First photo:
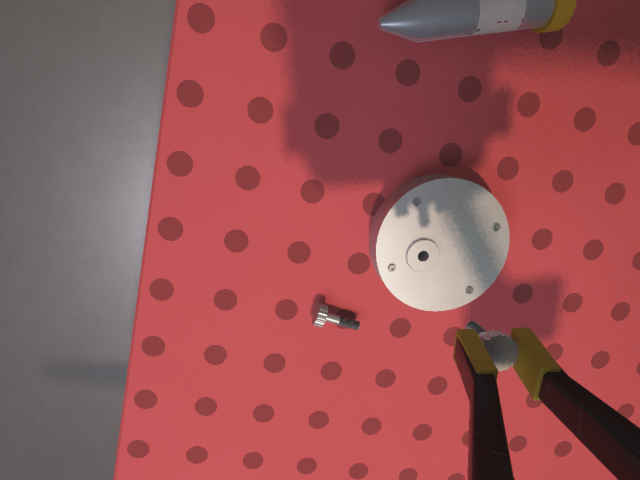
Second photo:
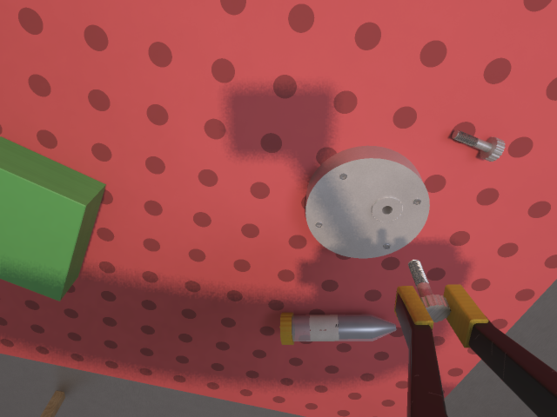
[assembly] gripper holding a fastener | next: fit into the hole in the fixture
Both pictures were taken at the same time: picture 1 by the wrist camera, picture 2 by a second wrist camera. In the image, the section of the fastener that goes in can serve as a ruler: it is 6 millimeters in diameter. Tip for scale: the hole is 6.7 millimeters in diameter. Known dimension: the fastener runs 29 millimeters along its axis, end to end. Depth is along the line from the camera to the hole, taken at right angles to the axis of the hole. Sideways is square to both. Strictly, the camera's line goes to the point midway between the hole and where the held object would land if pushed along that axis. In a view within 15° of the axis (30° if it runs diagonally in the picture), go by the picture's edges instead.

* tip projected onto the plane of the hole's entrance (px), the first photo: (421, 276)
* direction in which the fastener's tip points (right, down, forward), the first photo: [0.00, -0.13, 0.99]
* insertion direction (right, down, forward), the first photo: [-0.11, -0.26, 0.96]
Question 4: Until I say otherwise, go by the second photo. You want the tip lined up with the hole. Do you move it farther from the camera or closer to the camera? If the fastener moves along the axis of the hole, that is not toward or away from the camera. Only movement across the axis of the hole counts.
farther
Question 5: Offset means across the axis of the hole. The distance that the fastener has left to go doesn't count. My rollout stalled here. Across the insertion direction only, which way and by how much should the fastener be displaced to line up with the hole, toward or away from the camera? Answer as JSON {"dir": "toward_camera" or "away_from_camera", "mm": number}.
{"dir": "away_from_camera", "mm": 11.3}
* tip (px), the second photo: (414, 263)
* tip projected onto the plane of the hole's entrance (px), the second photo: (391, 193)
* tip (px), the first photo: (471, 327)
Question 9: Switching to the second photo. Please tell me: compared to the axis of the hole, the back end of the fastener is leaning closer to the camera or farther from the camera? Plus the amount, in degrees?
farther, 9.1°
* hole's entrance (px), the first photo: (423, 256)
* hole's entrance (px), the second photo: (387, 210)
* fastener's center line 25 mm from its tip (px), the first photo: (495, 349)
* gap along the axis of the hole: 64.9 mm
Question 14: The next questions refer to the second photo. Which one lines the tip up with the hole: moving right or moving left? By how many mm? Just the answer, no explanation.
left, 5.4 mm
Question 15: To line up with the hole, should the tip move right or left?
left
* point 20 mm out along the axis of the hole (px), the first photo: (436, 267)
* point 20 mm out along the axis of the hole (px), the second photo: (392, 228)
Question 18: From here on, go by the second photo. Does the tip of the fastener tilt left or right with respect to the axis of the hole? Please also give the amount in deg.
left, 2.6°
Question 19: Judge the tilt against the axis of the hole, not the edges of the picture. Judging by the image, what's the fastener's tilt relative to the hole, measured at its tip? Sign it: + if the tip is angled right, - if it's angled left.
-2.6°
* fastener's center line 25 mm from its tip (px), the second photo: (431, 306)
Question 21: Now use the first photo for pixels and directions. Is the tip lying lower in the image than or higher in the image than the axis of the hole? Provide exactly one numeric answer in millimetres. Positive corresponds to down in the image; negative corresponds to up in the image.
12.5
